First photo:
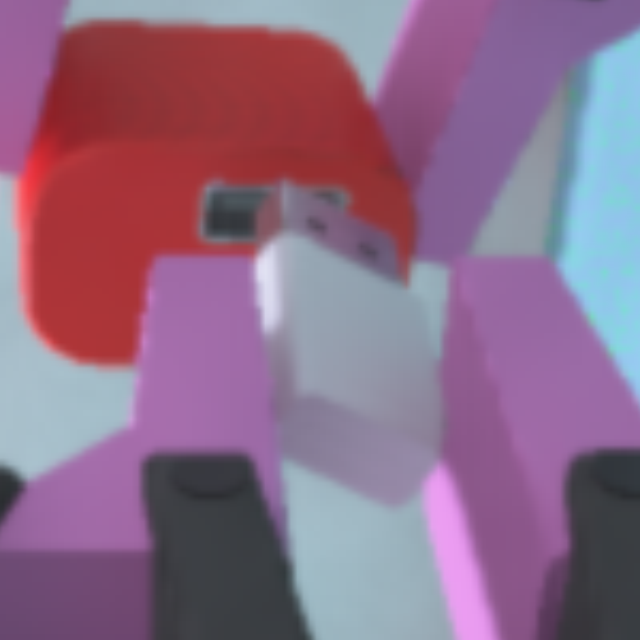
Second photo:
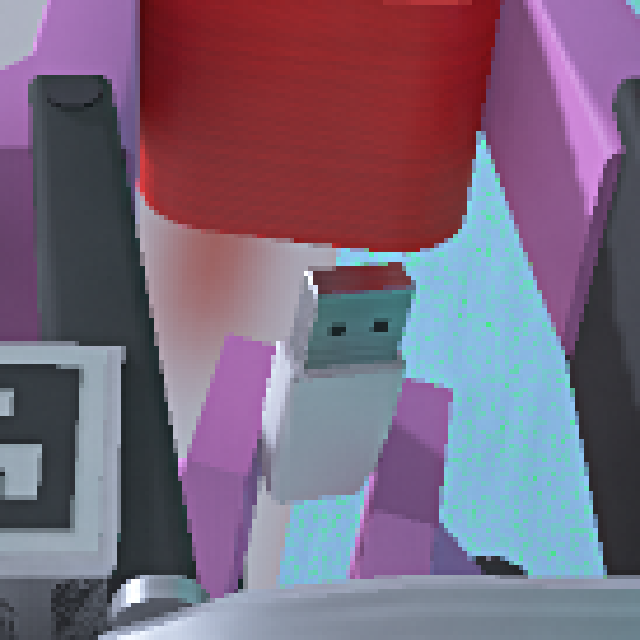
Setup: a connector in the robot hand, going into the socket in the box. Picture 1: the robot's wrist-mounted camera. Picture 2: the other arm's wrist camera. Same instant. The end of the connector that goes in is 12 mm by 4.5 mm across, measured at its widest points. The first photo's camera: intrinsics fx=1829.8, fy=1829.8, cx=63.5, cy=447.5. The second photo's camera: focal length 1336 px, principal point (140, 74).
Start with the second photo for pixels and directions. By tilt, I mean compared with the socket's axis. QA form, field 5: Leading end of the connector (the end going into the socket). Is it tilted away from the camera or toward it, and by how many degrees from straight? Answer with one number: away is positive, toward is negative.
-2°

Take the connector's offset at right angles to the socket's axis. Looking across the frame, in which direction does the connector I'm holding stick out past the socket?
To the right.

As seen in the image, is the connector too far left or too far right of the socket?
Too far right

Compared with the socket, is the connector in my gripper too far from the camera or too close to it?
It's too close to the camera.

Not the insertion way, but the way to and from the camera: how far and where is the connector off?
2 mm too close to the camera

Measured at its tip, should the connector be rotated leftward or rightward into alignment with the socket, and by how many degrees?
Leftward, 5°
